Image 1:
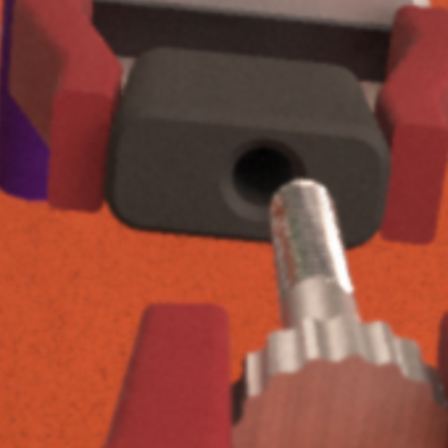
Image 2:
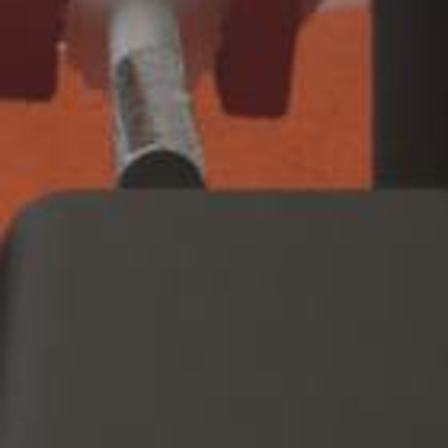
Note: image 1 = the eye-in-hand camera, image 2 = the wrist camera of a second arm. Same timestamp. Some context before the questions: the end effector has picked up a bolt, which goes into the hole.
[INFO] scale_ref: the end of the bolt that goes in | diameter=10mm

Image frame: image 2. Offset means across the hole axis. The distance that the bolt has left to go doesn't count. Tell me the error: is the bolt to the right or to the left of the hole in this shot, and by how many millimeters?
To the left, 5.0 millimeters
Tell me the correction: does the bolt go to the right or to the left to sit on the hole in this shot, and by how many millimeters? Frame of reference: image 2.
To the right, 5.0 millimeters
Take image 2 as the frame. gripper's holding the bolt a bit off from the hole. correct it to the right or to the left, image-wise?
to the right
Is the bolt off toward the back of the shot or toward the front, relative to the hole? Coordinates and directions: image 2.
Toward the front
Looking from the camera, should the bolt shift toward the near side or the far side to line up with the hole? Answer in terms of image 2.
Far side
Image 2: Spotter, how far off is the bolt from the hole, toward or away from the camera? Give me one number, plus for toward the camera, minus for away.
+2.1 mm
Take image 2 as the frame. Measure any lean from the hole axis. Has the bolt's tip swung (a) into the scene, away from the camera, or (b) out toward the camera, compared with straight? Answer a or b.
b
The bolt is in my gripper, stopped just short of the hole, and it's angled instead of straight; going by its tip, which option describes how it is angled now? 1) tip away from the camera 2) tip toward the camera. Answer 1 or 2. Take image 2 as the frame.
2
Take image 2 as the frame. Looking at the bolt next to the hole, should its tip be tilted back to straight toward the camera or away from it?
Its tip should be tilted back away from the camera.
